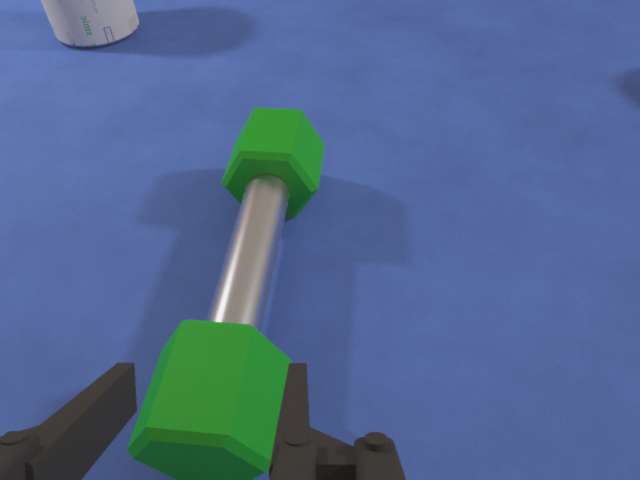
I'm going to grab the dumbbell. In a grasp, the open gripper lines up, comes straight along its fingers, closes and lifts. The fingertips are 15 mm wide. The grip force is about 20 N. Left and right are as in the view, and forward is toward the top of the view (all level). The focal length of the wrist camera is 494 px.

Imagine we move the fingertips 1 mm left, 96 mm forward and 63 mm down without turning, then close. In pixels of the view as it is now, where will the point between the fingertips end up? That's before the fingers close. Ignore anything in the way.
(258, 267)

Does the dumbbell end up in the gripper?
Yes
